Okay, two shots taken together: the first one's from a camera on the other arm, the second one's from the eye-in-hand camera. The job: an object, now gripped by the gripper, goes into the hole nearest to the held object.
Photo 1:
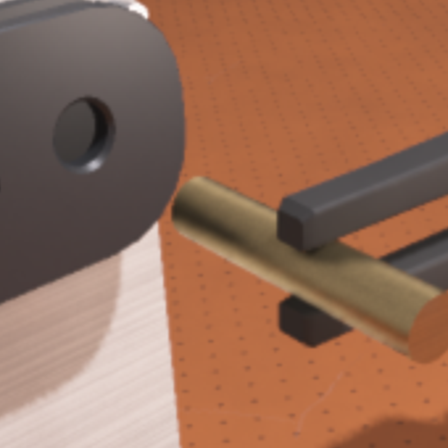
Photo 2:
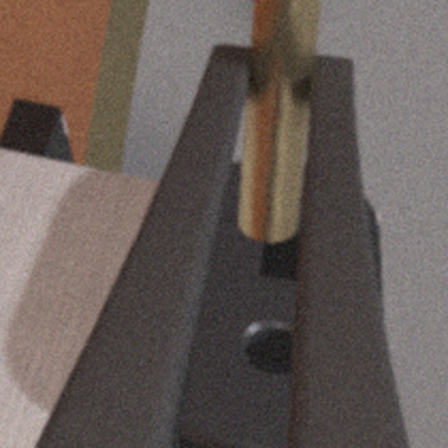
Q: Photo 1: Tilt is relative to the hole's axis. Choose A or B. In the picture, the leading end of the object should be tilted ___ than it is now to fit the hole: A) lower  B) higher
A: A

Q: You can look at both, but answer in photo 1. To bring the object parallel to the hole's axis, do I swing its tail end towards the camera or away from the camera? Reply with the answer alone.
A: Away
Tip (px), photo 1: (196, 206)
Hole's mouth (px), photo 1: (84, 135)
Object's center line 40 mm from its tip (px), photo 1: (388, 305)
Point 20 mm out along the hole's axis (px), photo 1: (166, 162)
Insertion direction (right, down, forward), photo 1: [-0.70, -0.30, 0.65]
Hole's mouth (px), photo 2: (274, 347)
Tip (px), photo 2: (267, 223)
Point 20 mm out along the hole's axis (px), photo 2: (286, 274)
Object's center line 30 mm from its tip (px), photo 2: (282, 56)
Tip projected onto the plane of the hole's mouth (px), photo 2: (252, 334)
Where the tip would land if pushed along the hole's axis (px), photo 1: (76, 163)

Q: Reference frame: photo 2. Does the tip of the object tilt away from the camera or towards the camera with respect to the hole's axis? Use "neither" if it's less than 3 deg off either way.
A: Towards

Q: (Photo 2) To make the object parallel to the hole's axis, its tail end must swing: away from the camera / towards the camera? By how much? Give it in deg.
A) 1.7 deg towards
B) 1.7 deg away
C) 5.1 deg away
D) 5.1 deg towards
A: D
